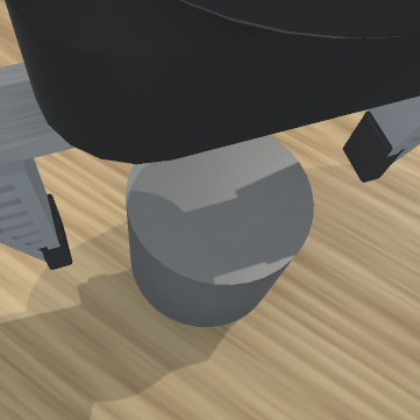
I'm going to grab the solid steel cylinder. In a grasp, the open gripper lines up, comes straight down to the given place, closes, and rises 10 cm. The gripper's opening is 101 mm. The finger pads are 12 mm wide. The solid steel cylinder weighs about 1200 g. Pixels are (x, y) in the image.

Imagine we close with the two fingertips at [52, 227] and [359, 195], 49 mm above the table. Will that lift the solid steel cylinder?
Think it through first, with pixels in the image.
Way in: clear.
The fingers overlap it by 4 mm from their tips.
Width at the pads: 59 mm
Once gripped, the pads press on it head-on.
Weight: about 1200 g
Center of mass: [209, 229], 3 mm horizontally from the middle of where it's gripped
The pads can hold that.
Answer: Yes
